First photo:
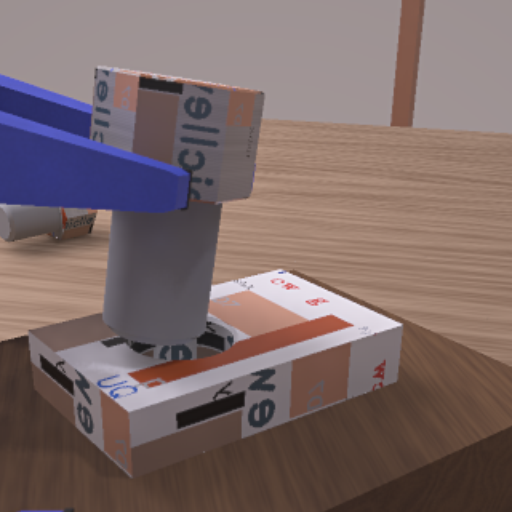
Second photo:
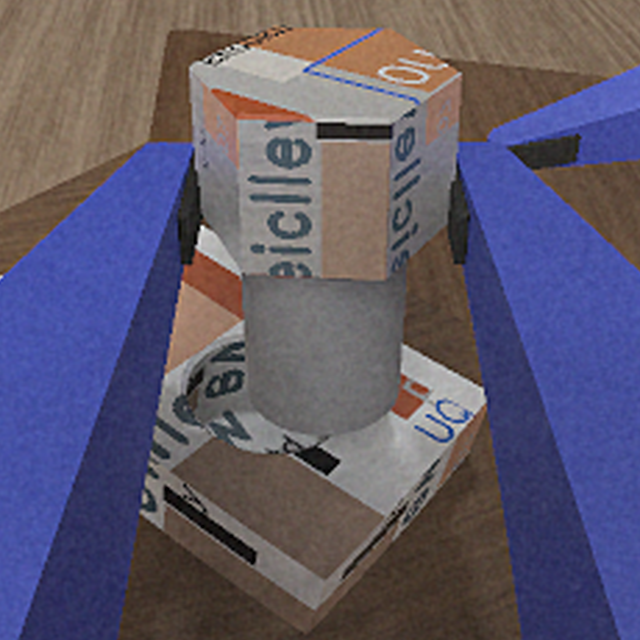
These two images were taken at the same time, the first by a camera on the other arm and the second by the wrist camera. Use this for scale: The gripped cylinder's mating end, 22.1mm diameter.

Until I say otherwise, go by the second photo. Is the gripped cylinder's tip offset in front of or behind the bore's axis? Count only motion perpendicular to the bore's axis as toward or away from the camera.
In front
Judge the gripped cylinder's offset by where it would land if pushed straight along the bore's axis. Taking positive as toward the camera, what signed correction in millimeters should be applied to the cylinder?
-2.0 mm
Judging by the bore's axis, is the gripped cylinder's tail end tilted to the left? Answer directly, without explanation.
Yes
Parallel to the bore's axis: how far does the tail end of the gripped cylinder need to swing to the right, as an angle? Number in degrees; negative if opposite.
10
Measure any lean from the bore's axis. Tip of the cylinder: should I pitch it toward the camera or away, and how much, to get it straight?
Away, 4°
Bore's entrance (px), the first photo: (181, 335)
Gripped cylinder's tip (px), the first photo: (153, 331)
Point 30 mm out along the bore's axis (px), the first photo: (178, 203)
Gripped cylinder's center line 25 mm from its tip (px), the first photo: (166, 216)
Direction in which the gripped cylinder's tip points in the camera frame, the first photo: [-0.15, 0.93, 0.34]
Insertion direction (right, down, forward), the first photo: [-0.02, 0.89, 0.46]
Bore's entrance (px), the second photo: (266, 390)
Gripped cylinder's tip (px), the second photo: (323, 394)
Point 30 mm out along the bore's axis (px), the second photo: (296, 236)
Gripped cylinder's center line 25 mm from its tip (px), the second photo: (323, 253)
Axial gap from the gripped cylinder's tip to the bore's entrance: 3.8 mm
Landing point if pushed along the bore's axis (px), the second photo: (318, 411)
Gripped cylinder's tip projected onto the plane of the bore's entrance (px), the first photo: (154, 347)
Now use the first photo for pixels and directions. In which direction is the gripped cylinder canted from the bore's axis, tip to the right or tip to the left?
Left
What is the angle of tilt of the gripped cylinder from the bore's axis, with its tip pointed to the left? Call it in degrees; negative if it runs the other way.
8
